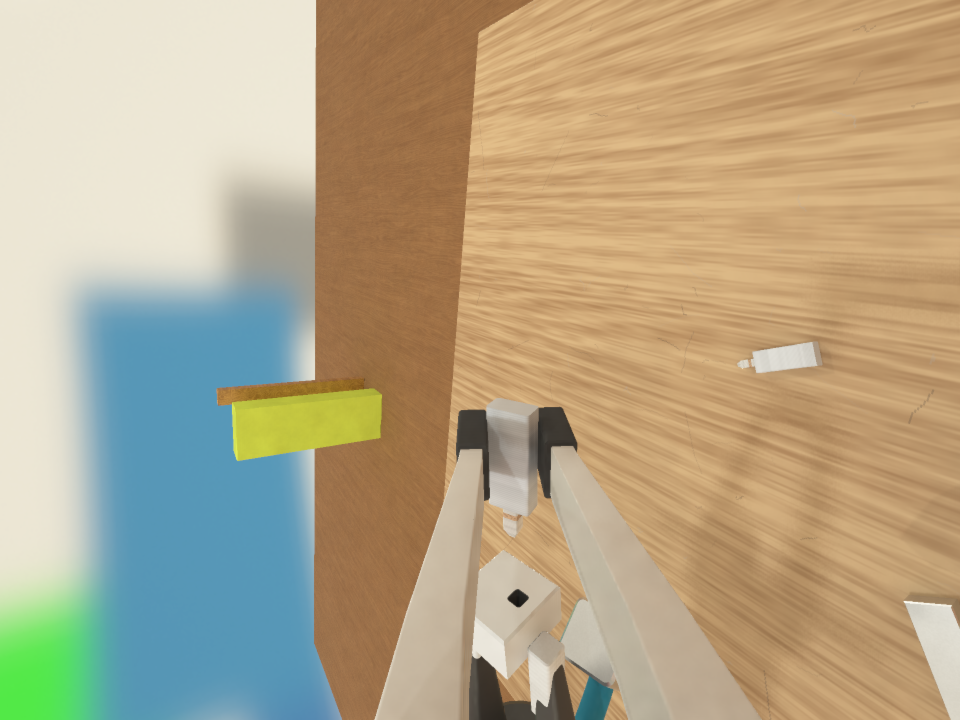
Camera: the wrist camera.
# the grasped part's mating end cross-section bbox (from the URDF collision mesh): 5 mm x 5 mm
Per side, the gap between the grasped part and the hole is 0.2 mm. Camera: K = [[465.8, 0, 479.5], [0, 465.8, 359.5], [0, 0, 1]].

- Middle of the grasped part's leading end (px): [513, 534]
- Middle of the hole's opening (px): [518, 598]
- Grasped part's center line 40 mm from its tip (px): [512, 419]
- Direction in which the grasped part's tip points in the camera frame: [0.03, 0.94, 0.33]
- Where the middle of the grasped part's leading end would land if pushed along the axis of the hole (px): [517, 595]

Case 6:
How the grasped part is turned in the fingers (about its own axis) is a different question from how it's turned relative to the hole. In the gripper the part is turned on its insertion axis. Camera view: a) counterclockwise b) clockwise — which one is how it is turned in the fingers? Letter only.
b

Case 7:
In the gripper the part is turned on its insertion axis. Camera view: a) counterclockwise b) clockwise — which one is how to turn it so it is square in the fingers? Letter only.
a

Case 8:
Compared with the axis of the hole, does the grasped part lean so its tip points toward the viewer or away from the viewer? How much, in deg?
Toward, 3°

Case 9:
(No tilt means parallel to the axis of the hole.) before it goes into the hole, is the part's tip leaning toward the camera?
yes

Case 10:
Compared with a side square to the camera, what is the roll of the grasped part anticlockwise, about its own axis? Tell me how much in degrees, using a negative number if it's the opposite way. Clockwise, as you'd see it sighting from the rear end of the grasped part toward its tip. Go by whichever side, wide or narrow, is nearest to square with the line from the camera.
-28

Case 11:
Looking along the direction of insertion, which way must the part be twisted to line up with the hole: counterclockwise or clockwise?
clockwise

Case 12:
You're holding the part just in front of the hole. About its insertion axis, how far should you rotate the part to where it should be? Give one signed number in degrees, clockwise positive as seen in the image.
+14°
